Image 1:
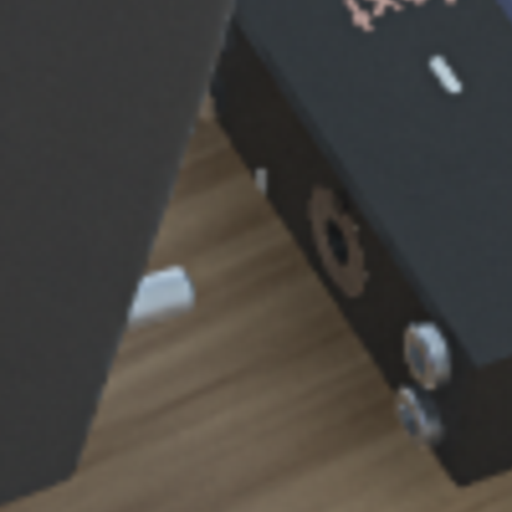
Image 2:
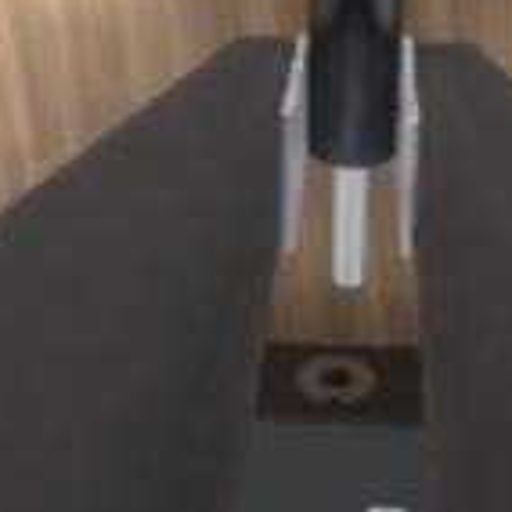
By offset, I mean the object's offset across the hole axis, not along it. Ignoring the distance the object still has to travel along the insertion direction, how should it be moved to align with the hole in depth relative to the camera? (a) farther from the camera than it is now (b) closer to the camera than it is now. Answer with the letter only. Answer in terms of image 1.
b
